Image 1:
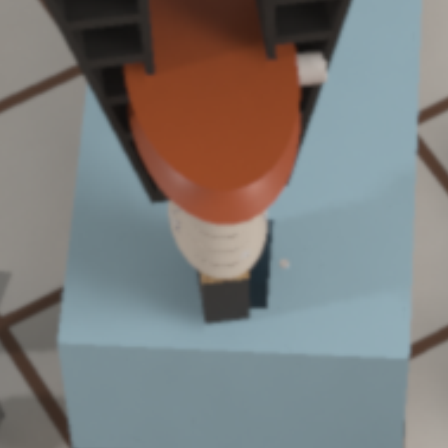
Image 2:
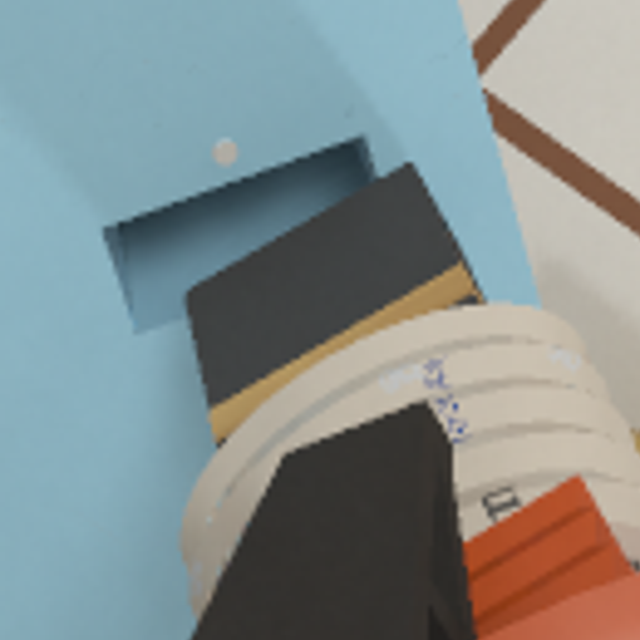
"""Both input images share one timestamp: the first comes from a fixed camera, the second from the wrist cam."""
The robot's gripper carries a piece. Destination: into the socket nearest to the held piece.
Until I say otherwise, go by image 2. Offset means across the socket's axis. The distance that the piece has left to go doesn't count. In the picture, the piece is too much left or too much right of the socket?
Too much right

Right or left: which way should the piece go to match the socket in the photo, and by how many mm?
Left, 5 mm

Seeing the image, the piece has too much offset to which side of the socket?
The right

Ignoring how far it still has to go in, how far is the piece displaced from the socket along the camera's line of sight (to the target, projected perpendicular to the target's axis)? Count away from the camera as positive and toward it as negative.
+5 mm

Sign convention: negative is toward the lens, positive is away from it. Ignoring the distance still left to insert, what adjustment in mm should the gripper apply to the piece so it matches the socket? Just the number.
-5

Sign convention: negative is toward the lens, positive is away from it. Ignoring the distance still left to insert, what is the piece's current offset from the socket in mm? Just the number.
5

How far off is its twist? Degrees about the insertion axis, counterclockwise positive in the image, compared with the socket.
+12

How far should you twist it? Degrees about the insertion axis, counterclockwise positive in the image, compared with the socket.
-12

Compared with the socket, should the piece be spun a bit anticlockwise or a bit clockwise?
clockwise
